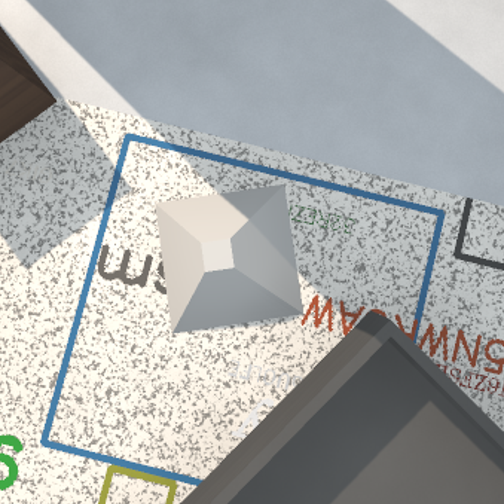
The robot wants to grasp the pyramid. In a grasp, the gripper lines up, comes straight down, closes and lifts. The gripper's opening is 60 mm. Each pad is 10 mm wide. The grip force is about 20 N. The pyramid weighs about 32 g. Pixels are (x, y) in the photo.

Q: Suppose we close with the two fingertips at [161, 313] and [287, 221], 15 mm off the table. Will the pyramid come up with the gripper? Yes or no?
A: No
